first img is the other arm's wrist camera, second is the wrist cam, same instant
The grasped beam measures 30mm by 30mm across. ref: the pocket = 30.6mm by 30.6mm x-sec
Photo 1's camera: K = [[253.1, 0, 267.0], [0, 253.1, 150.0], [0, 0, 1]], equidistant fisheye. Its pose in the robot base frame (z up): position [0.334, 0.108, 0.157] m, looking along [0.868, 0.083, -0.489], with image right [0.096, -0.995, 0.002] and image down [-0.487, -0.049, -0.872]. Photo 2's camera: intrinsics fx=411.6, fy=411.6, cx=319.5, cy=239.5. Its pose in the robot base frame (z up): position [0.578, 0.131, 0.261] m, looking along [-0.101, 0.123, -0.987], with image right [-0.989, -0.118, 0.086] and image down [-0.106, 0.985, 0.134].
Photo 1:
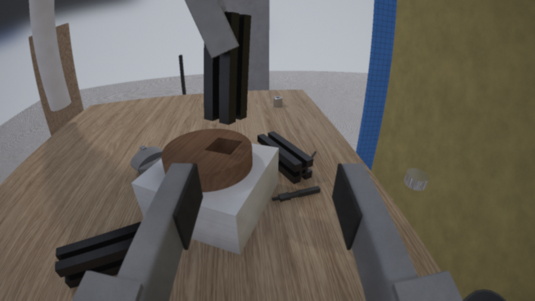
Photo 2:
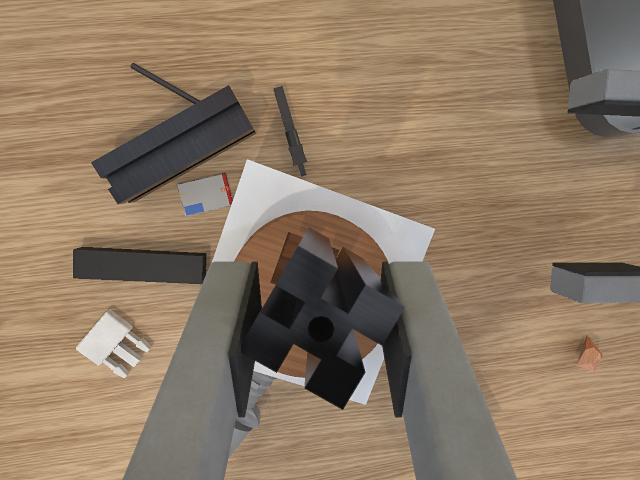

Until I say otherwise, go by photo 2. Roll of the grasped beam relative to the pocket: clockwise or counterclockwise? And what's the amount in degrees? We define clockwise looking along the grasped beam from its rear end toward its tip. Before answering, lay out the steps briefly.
Across its tip, its midline runs from [293, 253] to [347, 284]
Matched to the pocket, that would run from [291, 258] to [349, 279]
So it's rolled about 10° clockwise
=> Clockwise, 10 degrees
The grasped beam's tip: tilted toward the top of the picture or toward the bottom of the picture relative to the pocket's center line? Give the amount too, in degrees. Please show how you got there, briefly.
Tip at [320, 269]
50 mm back along its center line: [320, 289]
If it were straight, that would be at [332, 297]
The difference has a component of 7.8 px toward the top of the picture
At about 2.67 px/mm, that's 7.8 / 2.67 = 2.9 mm
Its rear end leans asin(2.9 / 50) = 3° that way, so its tip points toward the bottom of the picture
=> Down, 3 degrees
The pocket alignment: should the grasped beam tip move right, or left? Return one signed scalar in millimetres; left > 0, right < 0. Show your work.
Tip at [320, 269], pocket at [304, 266]
Gap along the axis ≈ 33.5 mm
Pushed straight in, it lands at [315, 257]
Its miss has a component of 10.4 px right
Scale that way ≈ 1.77 px/mm
Offset = 10.4 / 1.77 = 5.9 mm
=> 5.9
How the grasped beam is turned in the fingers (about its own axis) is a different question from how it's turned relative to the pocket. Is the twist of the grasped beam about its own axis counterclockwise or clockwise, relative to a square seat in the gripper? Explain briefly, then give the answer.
Across its tip, its midline runs from [293, 253] to [347, 284]
Square in the fingers, that would run from [289, 269] to [351, 269]
So it's rolled about 30° clockwise
=> Clockwise
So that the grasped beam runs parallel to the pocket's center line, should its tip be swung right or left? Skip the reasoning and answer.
Left
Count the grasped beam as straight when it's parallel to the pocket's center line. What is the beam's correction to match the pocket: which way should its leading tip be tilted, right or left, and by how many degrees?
Left, 5 degrees
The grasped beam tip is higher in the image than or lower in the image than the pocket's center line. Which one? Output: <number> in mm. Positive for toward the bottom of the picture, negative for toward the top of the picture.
-5.1
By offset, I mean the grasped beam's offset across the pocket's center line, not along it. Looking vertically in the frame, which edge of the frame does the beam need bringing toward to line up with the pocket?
The bottom edge
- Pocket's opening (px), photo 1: [223, 145]
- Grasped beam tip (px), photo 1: [225, 118]
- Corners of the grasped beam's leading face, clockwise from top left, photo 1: [204, 119], [223, 112], [246, 117], [228, 125]
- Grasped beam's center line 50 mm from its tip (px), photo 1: [226, 67]
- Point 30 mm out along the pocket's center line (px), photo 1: [221, 119]
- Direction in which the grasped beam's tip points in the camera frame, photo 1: [-0.06, 0.91, 0.41]
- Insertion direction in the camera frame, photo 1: [0.00, 0.87, 0.49]
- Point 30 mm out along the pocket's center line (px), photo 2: [307, 278]
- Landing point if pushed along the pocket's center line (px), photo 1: [227, 148]
